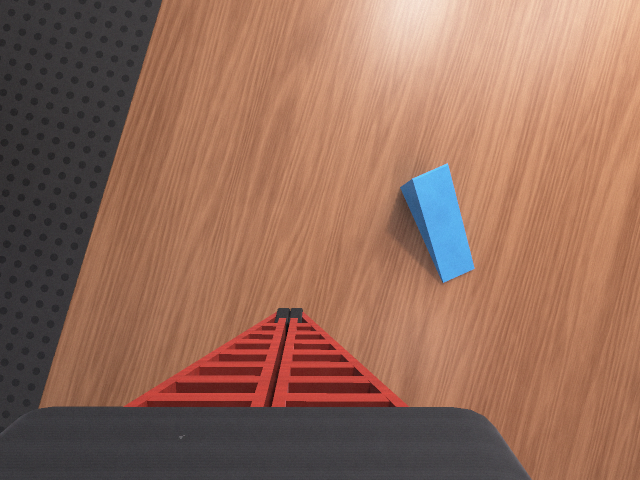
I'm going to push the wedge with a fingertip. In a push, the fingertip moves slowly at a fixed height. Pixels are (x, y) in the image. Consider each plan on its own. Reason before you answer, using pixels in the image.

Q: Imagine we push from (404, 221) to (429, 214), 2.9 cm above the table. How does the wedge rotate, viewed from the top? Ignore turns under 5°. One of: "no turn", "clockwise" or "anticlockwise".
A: Center of mass: (435, 212)
The line of the push goes through the center of mass.
That leaves almost no lever to turn it.
Answer: no turn

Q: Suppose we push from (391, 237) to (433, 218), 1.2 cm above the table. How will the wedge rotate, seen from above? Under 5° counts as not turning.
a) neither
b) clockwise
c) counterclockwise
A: Center of mass: (435, 212)
Looking along the push, its line passes 0.5 cm right of the center of mass.
Pushing on the right turns it counterclockwise.
Answer: c

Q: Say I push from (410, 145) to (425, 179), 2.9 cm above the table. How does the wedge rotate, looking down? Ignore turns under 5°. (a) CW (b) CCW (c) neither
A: Center of mass: (435, 212)
The line of the push goes through the center of mass.
That leaves almost no lever to turn it.
Answer: c
